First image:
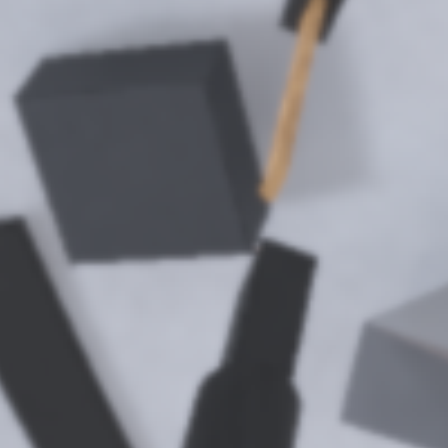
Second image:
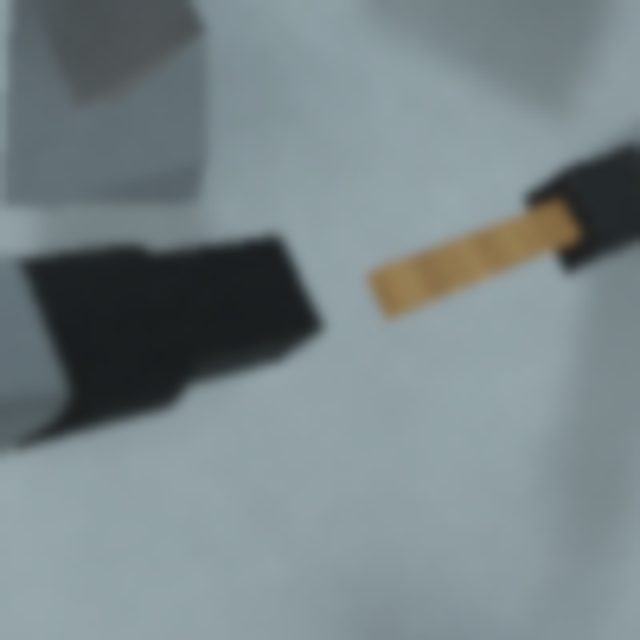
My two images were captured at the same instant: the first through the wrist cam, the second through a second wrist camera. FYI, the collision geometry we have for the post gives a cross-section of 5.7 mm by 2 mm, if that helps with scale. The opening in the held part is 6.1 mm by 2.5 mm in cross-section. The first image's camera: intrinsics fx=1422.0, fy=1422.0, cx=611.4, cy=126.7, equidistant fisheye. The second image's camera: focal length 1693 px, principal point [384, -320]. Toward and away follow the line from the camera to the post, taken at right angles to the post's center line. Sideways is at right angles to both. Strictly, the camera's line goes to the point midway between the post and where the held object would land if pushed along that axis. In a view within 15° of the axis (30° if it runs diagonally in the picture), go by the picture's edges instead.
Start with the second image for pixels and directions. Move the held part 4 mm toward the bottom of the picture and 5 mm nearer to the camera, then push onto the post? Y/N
No. Tilt the held part's rear end 5 degrees toward the bottom of the picture, pivoting on its leading end. Then make that move, and guide it straight on.

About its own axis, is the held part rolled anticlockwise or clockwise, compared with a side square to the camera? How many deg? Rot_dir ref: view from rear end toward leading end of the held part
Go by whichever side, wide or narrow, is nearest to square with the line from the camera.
20 degrees anticlockwise
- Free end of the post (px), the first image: [274, 184]
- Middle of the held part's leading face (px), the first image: [278, 273]
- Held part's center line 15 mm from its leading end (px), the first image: [259, 355]
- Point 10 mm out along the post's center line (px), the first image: [265, 228]
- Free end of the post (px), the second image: [381, 294]
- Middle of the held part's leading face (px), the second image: [279, 297]
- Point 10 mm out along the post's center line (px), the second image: [335, 313]
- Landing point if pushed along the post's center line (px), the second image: [339, 275]
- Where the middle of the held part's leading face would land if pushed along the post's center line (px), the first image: [288, 217]

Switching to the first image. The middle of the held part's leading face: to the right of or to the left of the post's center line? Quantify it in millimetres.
3 mm right

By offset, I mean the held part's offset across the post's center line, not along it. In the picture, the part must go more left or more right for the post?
More left
